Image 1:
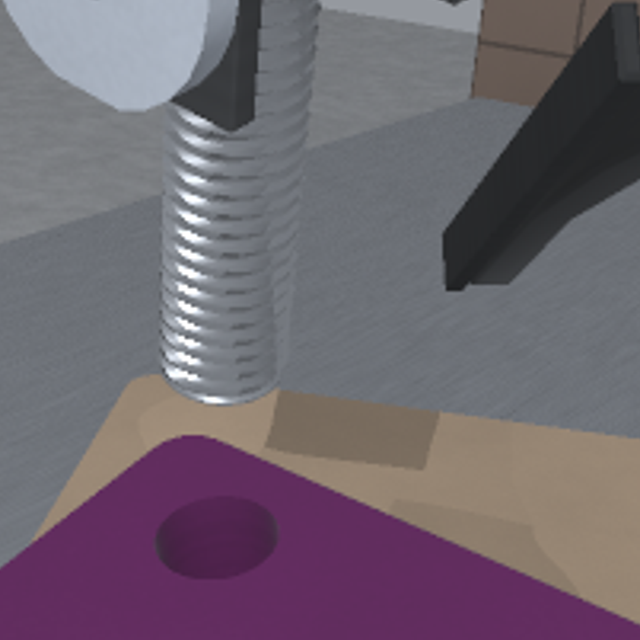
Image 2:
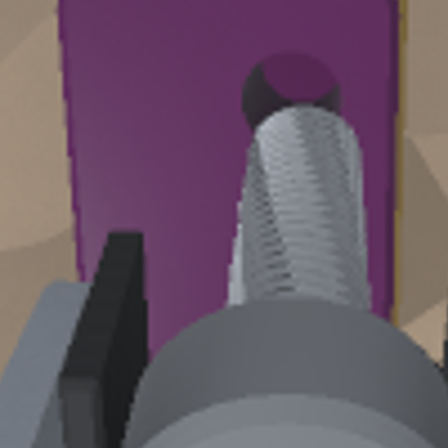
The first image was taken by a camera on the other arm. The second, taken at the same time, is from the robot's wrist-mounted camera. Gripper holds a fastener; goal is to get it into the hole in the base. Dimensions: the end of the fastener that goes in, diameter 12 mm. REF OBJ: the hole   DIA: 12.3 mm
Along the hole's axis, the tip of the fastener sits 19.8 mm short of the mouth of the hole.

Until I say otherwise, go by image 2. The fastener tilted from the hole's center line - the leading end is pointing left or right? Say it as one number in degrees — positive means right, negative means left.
-1.0
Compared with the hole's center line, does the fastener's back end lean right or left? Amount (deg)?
right, 1.0°
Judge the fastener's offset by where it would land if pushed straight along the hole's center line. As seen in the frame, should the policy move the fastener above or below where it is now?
Above
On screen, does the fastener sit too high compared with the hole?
No
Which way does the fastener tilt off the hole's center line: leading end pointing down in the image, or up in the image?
up
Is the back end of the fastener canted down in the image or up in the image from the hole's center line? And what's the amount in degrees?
down, 11.7°
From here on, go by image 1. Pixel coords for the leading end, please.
[220, 365]
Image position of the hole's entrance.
[216, 536]
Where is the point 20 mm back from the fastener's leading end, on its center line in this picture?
[232, 185]
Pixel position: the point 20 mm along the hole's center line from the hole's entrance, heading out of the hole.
[189, 370]
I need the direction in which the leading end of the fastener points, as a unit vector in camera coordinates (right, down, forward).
[0.02, 0.76, 0.65]
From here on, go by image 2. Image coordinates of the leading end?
[304, 155]
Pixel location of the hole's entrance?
[291, 101]
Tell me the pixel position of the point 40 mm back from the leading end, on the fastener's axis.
[295, 384]
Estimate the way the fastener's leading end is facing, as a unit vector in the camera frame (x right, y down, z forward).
[-0.03, -0.52, 0.85]
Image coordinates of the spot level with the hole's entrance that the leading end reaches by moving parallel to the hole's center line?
[310, 116]
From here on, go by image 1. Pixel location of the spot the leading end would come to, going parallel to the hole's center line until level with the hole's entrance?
[245, 530]
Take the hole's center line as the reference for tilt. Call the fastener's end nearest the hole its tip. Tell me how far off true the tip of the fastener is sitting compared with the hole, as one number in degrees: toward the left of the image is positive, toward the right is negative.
8.9°
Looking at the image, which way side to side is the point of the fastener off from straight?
Left
